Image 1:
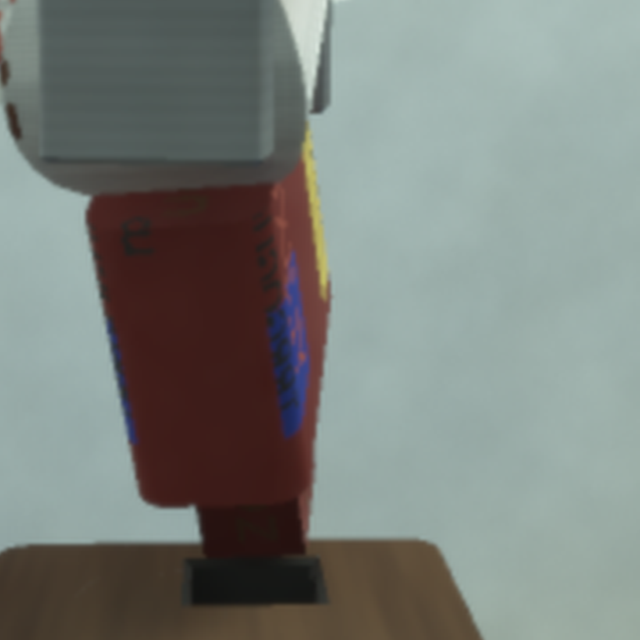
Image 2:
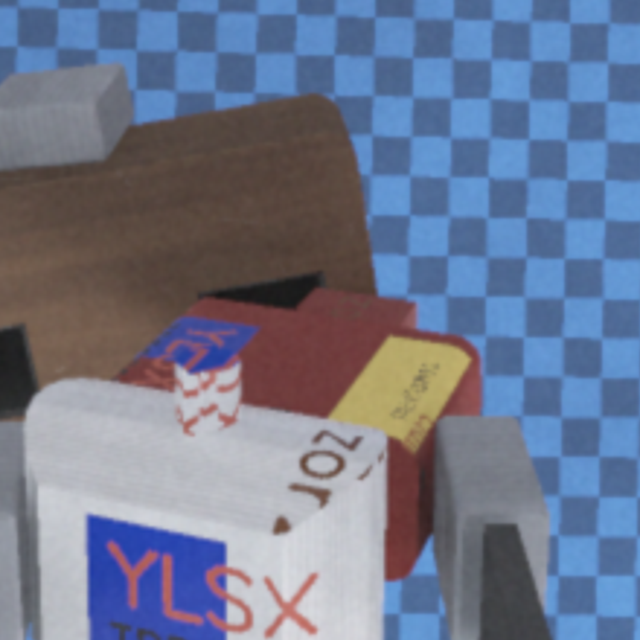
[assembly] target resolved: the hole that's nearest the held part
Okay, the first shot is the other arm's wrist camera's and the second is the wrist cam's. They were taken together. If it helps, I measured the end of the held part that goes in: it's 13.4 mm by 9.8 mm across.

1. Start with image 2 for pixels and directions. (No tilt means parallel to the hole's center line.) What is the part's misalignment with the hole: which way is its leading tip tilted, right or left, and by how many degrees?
Right, 23 degrees

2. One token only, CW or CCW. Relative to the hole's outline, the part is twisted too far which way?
CW

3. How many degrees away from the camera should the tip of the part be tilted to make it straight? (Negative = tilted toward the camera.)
-9°

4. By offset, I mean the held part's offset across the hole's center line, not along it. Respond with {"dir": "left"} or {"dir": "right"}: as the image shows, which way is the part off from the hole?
{"dir": "right"}

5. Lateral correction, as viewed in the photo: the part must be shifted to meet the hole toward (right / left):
Left

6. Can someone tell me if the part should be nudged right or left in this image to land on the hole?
It should be nudged left.
